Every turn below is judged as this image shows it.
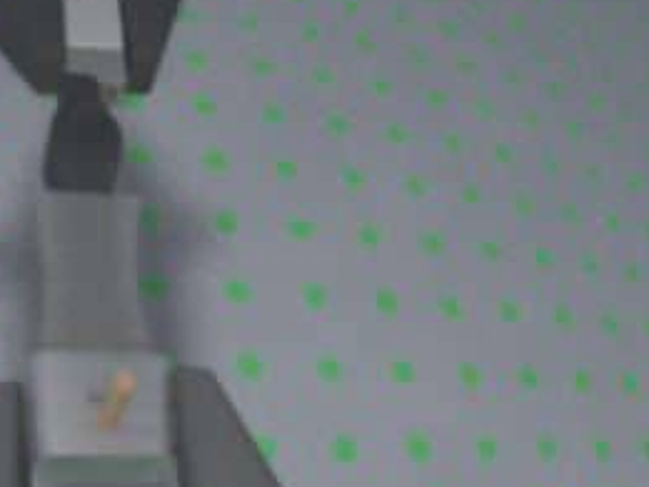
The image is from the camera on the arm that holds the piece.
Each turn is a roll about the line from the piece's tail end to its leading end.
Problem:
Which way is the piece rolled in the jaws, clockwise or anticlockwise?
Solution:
Clockwise
